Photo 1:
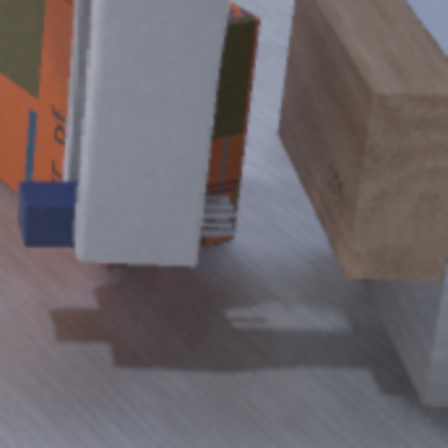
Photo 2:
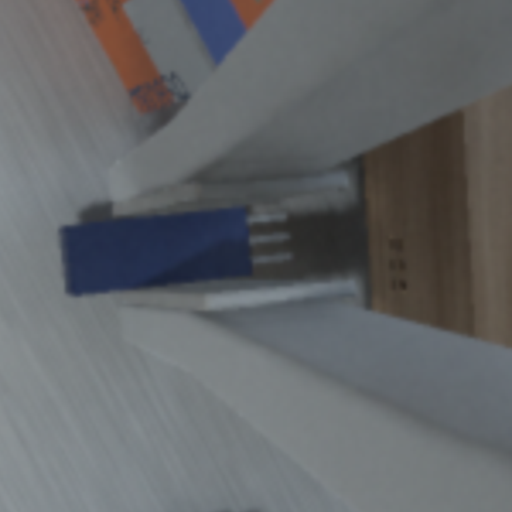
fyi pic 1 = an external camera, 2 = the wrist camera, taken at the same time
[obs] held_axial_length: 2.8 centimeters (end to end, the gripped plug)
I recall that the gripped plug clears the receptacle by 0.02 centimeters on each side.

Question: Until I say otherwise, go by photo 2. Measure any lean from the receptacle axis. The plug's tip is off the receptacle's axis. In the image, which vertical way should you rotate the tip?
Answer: Down
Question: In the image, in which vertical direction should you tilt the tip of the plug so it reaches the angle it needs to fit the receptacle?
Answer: Down
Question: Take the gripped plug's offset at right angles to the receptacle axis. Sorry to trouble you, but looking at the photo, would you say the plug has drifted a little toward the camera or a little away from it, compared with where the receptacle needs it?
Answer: away
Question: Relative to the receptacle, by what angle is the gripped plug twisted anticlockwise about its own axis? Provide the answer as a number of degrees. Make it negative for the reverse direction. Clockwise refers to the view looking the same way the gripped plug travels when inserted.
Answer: 3.0
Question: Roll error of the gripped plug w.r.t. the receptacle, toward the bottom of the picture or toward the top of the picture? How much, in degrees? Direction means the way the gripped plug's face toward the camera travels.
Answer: Up, 3.0°
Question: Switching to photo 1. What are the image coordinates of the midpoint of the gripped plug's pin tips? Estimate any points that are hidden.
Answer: (231, 215)
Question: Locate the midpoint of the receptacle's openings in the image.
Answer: (334, 185)
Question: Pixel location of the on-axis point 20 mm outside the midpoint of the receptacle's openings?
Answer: (179, 179)
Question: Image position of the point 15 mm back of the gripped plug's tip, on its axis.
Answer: (119, 214)
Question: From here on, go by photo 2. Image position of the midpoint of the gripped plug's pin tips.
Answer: (284, 236)
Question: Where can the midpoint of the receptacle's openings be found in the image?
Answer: (396, 264)
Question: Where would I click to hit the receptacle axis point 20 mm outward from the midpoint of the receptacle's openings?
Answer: (243, 278)
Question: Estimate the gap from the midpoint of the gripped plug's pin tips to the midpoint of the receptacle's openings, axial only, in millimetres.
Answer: 12 mm
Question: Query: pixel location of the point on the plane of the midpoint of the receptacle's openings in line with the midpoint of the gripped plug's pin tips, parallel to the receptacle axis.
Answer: (370, 229)
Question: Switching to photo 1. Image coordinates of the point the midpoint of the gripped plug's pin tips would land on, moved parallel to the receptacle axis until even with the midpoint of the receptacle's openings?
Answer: (320, 218)
